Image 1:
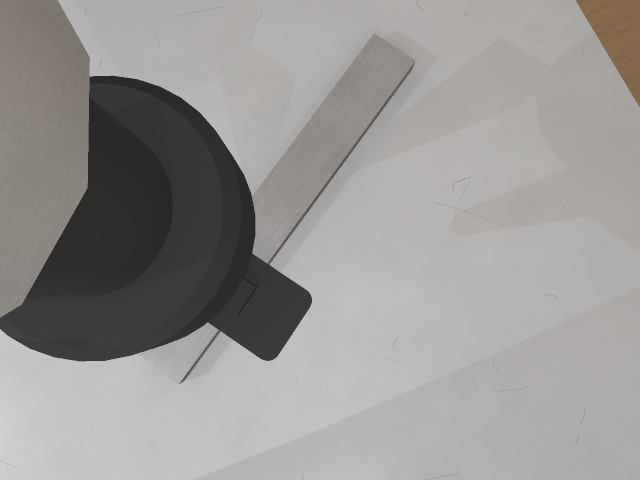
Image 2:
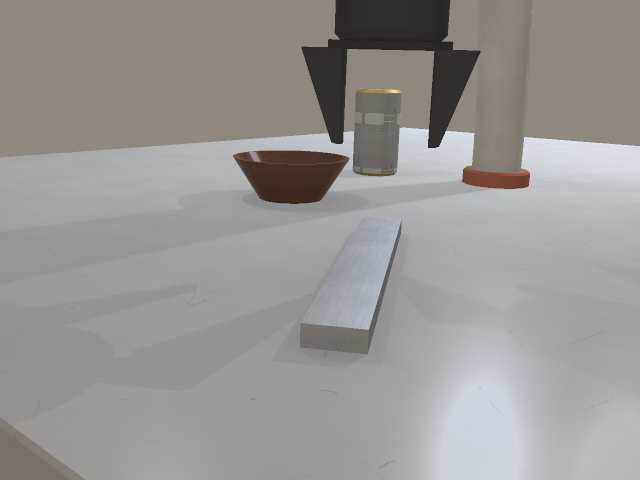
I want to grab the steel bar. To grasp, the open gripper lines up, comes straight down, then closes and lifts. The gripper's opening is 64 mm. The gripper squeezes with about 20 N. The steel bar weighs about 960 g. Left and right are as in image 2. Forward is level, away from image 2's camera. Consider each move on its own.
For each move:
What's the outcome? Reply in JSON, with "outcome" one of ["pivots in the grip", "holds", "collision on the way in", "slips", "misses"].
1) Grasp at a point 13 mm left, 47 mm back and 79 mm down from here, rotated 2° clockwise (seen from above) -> {"outcome": "holds"}
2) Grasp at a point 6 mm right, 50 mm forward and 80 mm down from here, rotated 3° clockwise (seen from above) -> {"outcome": "pivots in the grip"}
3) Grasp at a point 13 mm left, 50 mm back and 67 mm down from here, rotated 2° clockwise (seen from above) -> {"outcome": "misses"}
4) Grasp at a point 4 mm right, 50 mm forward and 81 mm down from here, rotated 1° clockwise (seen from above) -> {"outcome": "pivots in the grip"}
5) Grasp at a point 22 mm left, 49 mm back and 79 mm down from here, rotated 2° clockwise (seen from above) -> {"outcome": "holds"}
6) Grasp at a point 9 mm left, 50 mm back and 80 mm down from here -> {"outcome": "holds"}
